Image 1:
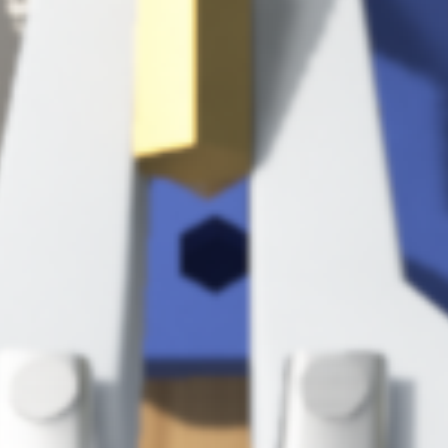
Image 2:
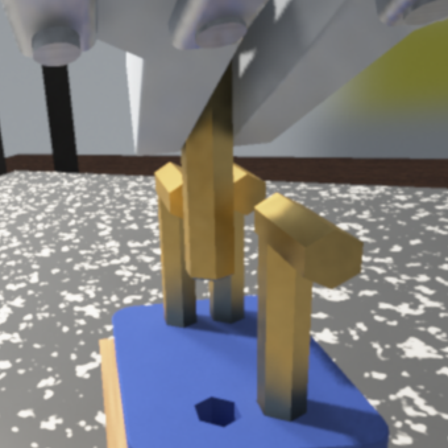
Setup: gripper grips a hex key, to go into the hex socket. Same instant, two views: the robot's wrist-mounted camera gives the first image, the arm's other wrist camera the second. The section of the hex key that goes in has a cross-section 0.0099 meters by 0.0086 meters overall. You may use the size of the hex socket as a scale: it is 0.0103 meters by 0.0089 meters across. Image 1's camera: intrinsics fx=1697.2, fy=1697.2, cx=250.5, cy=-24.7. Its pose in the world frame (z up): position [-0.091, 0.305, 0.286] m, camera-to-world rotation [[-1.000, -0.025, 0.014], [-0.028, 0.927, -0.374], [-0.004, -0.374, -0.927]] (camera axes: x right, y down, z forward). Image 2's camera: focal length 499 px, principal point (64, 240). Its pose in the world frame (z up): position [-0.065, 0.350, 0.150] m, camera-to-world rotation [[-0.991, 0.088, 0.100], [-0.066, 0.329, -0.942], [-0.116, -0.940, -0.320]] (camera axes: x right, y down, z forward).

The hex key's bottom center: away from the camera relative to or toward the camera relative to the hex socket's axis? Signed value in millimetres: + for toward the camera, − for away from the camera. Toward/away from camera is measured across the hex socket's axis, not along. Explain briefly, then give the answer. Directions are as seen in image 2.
Image 2: bottom at (209, 273), hex socket at (217, 411)
Image 1: bottom at (207, 158), hex socket at (215, 253)
Let g be the gap along the axis, d the offset away from image 2's camera, and s the offset to the right in image 2
s ≈ -0.9 mm
In image 2 it looks 26.3 mm out along the axis: 0.79 g + 0.62 d = 26.3
In image 1 it looks 10.2 mm out along the axis: 0.22 g + 0.92 d - 0.32 s = 10.2
Solving: g = 30.6 mm, d = 3.5 mm
So: -3.5
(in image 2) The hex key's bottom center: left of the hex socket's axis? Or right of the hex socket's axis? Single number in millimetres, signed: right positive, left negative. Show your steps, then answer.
Bottom at (209, 273), hex socket at (217, 411)
Gap along the axis ≈ 30.8 mm
Pushed straight in, it lands at (212, 401)
Its miss has a component of 4.3 px left
Scale that way ≈ 4.77 px/mm
Offset = 4.3 / 4.77 = 0.9 mm
So: -0.9
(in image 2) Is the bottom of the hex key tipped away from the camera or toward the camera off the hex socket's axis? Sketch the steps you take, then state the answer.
If it were straight, the hex key would be seen about 66° from end-on
It's seen about 69° from end-on
Its back end leans 69 - 66 = 3° away from the camera, so its bottom points toward the camera
So: Toward
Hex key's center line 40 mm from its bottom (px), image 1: (199, 8)
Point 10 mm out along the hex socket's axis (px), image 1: (213, 235)
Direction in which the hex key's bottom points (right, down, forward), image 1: [-0.01, 0.42, 0.91]
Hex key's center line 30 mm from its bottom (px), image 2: (205, 122)
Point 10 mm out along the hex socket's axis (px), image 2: (216, 371)
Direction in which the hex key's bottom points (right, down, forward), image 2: [0.10, 0.96, 0.27]
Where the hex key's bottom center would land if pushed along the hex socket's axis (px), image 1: (214, 226)
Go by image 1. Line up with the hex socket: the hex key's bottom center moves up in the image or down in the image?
Down
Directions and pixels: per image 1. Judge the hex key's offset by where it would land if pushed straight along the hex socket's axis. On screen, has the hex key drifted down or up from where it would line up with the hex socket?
Up
